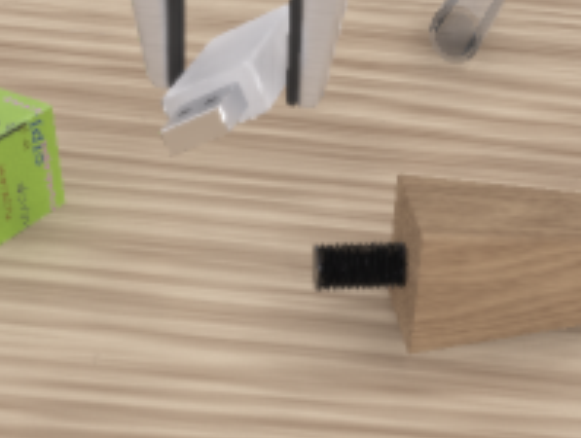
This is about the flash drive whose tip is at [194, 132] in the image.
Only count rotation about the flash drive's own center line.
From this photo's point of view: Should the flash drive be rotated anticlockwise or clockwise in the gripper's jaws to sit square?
clockwise
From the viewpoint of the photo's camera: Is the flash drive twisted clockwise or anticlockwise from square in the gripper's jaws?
anticlockwise
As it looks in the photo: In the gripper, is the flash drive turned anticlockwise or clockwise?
anticlockwise
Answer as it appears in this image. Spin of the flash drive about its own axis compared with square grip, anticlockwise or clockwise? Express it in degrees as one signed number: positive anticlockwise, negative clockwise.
28
